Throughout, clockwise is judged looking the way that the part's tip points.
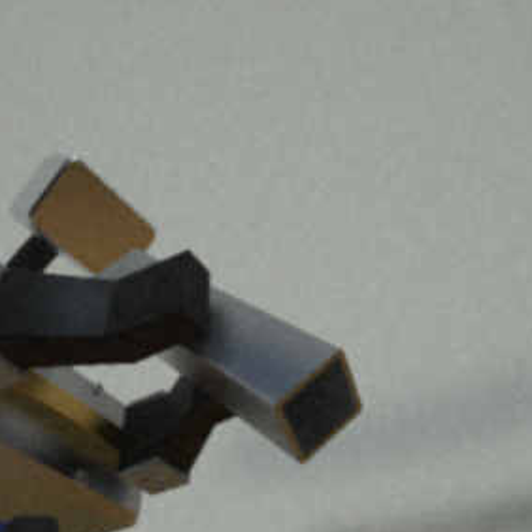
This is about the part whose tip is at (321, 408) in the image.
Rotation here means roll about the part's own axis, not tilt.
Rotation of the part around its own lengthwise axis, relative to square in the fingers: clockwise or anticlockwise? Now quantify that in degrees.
16 deg anticlockwise
